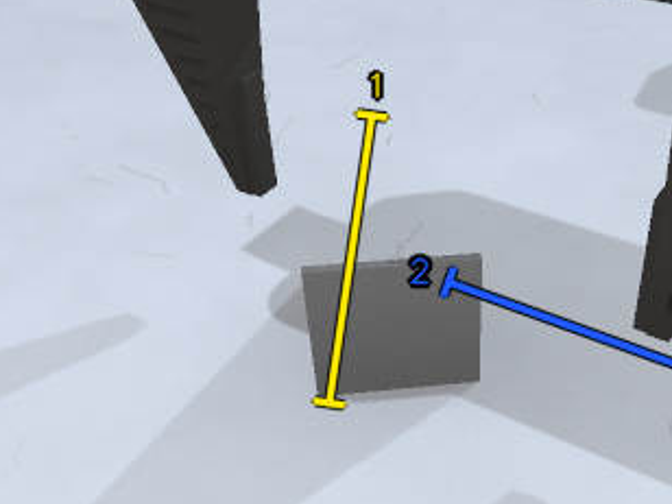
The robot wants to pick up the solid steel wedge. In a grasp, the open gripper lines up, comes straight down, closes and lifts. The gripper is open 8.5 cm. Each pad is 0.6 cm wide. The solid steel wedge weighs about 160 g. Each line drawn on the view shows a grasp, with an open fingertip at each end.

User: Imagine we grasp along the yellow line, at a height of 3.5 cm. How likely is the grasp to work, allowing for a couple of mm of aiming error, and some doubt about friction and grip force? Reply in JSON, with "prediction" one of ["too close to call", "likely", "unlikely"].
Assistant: {"prediction": "unlikely"}
